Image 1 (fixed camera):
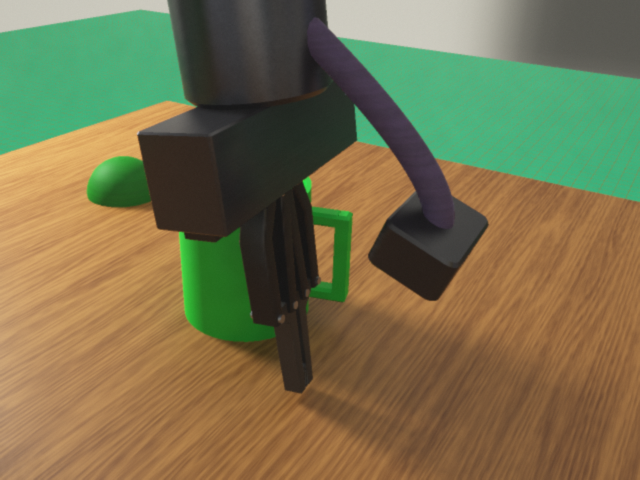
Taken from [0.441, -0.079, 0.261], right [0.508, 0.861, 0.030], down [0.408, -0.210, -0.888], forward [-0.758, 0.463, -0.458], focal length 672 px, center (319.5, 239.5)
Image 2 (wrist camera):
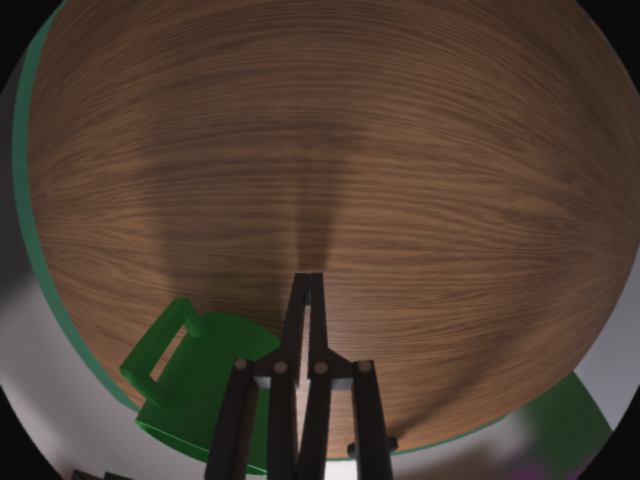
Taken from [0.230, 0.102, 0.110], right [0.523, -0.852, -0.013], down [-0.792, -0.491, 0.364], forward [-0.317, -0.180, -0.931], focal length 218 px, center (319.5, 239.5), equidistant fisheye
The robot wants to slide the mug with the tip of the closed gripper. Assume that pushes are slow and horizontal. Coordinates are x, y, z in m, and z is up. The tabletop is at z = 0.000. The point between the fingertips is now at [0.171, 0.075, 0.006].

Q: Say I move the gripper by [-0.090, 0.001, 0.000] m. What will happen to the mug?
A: It slides, and turns clockwise by about 20° (seen from above).

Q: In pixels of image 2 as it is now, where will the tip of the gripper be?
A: [252, 358]

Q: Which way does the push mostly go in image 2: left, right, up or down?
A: down

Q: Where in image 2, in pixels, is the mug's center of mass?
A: [218, 386]

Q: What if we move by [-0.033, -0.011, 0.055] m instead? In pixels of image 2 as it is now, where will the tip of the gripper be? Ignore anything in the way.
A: [288, 400]
